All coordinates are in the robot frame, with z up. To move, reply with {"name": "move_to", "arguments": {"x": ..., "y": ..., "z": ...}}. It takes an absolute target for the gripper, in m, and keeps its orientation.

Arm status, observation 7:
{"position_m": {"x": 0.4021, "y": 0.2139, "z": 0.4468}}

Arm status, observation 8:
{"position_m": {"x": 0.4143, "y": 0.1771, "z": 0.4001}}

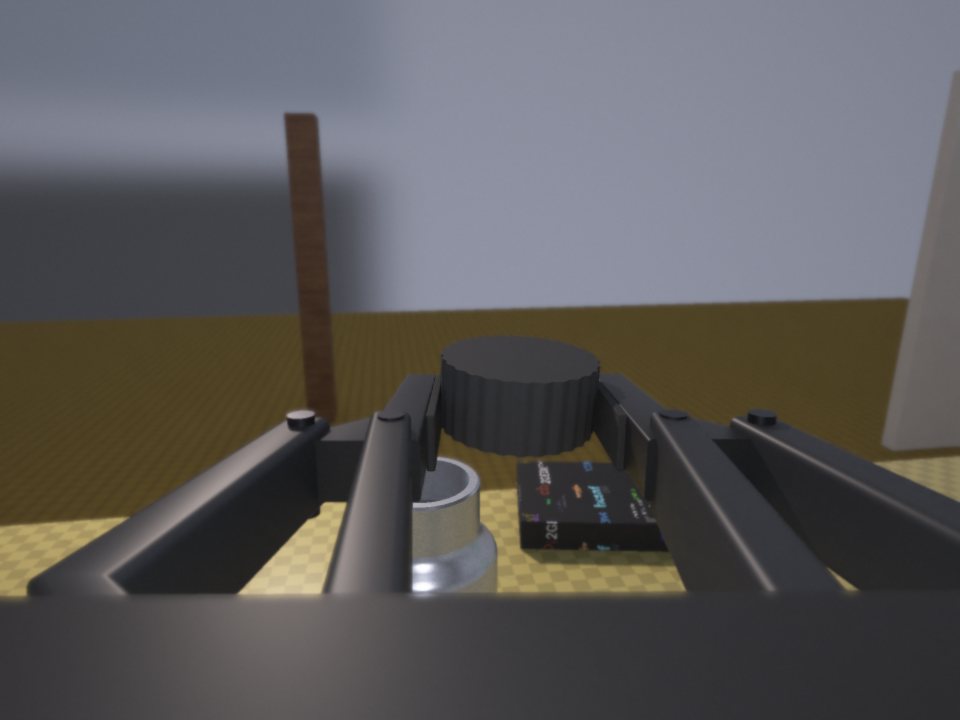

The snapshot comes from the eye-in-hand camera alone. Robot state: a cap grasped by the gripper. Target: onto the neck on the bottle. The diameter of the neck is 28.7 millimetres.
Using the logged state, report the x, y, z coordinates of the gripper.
{"x": 0.4143, "y": 0.1771, "z": 0.4001}
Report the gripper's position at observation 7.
{"x": 0.4021, "y": 0.2139, "z": 0.4468}
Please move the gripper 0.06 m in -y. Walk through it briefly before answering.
Now at {"x": 0.4143, "y": 0.1771, "z": 0.4001}
Move by {"x": 0.0000, "y": -0.0600, "z": 0.0000}
x: 0.4143 + 0.0000 = 0.4143
y: 0.1771 - 0.0600 = 0.1171
z: 0.4001 + 0.0000 = 0.4001
Answer: {"name": "move_to", "arguments": {"x": 0.4143, "y": 0.1171, "z": 0.4001}}
